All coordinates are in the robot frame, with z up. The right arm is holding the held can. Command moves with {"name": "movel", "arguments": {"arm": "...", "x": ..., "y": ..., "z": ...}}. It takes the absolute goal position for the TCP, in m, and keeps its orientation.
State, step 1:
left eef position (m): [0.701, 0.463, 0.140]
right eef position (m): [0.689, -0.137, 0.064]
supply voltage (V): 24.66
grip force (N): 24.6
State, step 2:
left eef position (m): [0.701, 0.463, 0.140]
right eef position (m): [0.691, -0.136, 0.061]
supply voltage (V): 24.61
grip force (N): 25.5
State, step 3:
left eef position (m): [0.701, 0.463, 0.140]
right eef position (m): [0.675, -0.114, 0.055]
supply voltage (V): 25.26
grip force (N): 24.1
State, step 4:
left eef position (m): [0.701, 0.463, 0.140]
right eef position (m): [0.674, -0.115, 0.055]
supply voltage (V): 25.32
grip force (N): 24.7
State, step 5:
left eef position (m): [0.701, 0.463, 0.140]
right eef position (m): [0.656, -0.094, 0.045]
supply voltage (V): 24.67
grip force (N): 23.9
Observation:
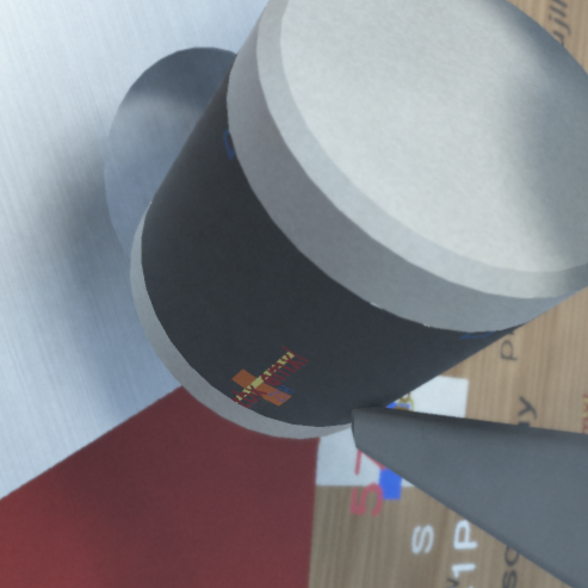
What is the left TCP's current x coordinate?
0.701
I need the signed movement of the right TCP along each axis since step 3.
[-0.019, 0.020, -0.010]
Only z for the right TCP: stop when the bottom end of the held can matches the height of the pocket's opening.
{"name": "movel", "arguments": {"arm": "right", "x": 0.656, "y": -0.094, "z": 0.023}}
